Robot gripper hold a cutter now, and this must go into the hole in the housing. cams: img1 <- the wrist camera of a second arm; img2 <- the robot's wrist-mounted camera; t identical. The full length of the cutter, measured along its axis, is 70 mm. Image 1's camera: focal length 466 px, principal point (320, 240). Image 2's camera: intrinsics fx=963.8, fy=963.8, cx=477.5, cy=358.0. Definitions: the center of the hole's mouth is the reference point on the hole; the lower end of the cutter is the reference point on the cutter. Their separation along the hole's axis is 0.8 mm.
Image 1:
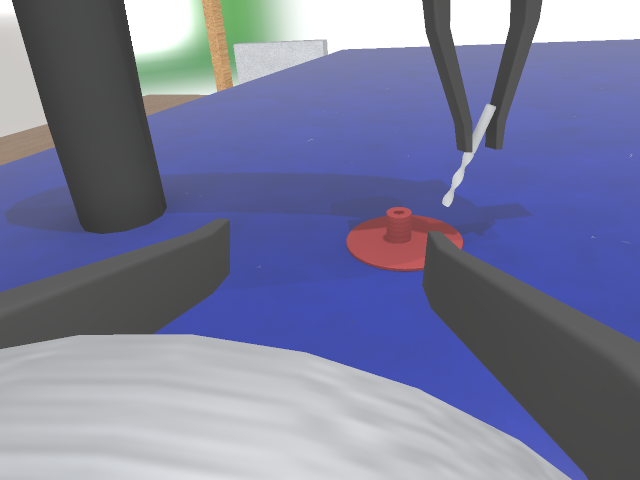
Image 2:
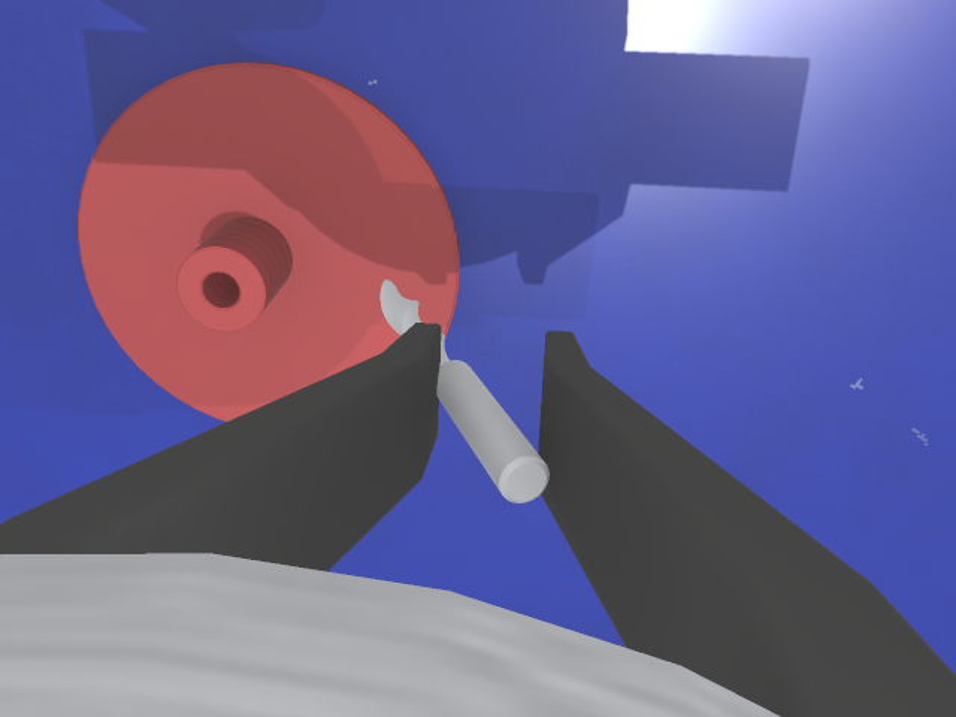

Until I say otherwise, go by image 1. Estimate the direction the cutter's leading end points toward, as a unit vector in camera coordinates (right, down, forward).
[-0.31, 0.87, 0.38]
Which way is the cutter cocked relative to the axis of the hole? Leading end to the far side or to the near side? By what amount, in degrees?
9 degrees to the near side
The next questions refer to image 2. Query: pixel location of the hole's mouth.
(220, 291)
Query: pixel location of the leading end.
(391, 295)
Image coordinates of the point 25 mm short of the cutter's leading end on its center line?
(427, 345)
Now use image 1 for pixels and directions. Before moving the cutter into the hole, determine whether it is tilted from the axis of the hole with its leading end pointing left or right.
left
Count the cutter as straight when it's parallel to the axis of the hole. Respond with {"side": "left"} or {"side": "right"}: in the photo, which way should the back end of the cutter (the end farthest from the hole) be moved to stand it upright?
{"side": "left"}
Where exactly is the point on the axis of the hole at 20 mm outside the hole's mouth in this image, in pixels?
(399, 184)
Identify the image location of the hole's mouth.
(398, 211)
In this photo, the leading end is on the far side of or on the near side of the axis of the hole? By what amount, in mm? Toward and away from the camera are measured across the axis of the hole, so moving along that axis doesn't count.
10 mm to the far side
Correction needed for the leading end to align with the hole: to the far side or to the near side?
near side
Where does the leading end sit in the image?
(445, 205)
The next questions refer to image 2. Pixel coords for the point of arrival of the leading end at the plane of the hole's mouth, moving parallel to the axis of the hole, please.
(391, 293)
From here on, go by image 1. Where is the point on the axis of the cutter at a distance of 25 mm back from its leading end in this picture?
(460, 171)
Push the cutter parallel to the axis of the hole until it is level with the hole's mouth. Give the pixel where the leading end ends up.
(445, 206)
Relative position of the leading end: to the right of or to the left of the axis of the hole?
right
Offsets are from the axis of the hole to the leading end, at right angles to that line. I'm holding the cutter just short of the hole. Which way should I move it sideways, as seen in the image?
Left.
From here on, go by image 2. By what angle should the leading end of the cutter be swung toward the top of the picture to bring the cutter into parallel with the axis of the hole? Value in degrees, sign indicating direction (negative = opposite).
1
